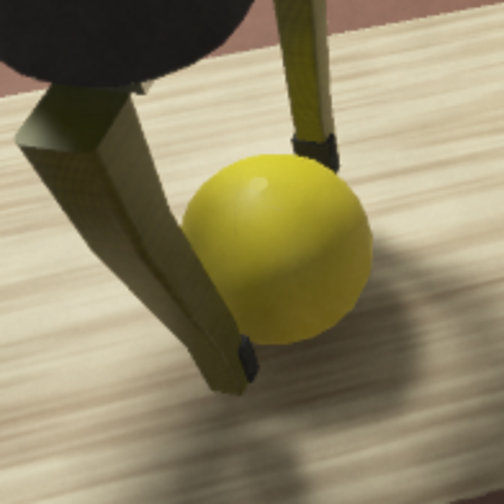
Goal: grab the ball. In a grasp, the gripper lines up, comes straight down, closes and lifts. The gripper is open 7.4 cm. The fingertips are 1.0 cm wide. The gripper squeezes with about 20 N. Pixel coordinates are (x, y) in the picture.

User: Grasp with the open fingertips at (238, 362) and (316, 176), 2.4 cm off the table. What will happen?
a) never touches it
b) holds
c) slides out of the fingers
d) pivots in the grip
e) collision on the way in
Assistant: b
